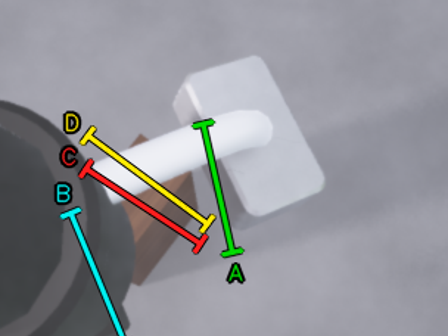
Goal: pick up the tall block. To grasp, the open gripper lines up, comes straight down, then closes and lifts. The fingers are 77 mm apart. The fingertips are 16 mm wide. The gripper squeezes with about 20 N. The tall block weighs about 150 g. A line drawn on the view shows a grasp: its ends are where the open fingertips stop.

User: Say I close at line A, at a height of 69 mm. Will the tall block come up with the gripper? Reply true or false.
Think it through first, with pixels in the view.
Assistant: Open fingertips: [203, 124] and [232, 252]
Way in: clear.
Between the pads: nothing. They close 5 mm to the side of it.
Answer: false
